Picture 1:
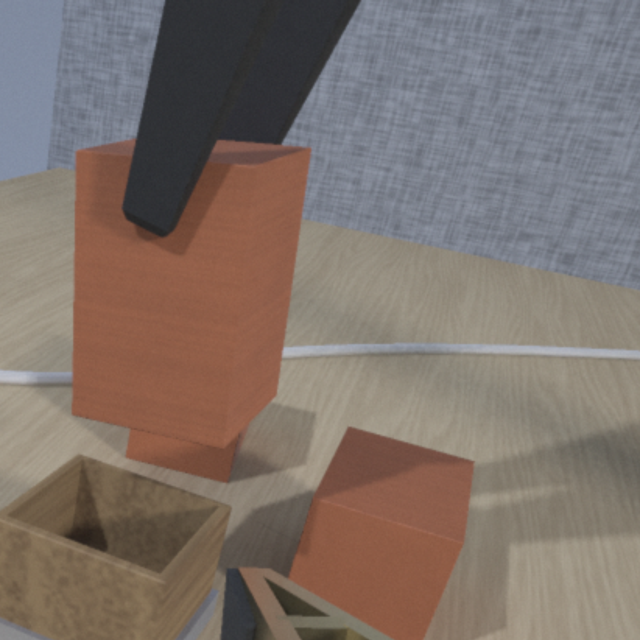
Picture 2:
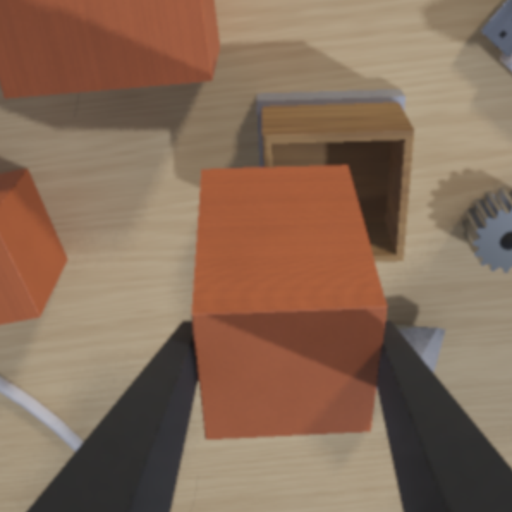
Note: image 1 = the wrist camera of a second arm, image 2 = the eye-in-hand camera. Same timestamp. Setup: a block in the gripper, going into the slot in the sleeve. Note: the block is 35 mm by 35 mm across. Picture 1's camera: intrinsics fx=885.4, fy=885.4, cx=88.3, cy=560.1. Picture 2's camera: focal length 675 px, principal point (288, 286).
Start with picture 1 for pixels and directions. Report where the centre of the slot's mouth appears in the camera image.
(117, 510)
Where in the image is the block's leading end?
(177, 405)
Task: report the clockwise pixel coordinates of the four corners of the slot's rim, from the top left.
(5, 515), (82, 458), (219, 506), (160, 573)
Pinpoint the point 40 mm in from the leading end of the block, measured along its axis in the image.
(192, 218)
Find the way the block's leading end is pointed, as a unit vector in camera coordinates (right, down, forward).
[-0.02, 0.85, 0.52]
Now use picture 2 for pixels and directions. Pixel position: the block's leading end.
(275, 227)
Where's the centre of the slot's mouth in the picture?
(337, 202)
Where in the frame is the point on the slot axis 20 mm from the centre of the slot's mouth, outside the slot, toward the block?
(344, 236)
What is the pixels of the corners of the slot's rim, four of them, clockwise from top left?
(271, 143), (405, 139), (396, 255), (275, 259)
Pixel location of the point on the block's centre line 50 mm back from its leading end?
(288, 368)
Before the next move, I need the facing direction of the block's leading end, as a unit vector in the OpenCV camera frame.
[-0.07, -0.62, 0.78]
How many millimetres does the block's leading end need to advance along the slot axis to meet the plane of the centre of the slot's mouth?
21 mm
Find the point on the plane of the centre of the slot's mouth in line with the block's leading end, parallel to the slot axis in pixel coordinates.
(274, 193)
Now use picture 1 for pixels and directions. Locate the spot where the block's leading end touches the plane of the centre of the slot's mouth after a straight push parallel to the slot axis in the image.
(161, 486)
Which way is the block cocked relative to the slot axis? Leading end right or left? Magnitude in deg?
Right, 6 degrees
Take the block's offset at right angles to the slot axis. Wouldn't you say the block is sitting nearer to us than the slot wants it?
No
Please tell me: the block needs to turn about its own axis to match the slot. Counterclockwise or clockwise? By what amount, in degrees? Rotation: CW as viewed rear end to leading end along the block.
Counterclockwise, 1 degree
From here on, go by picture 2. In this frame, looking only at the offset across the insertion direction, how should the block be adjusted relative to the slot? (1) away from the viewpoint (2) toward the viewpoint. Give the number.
1
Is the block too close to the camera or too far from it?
Too close
